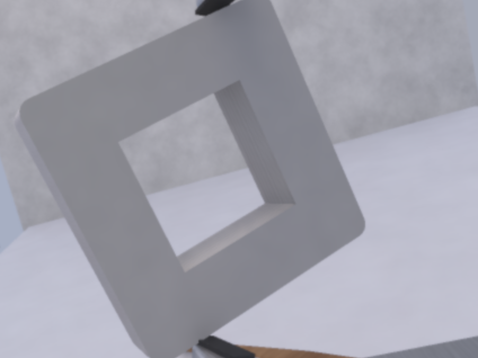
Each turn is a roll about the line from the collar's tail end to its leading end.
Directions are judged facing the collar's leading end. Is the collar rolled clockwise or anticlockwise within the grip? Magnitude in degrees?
clockwise, 30 degrees

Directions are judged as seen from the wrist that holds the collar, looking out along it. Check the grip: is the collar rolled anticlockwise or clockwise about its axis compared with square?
anticlockwise

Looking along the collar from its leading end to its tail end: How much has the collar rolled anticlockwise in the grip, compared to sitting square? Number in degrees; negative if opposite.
-30
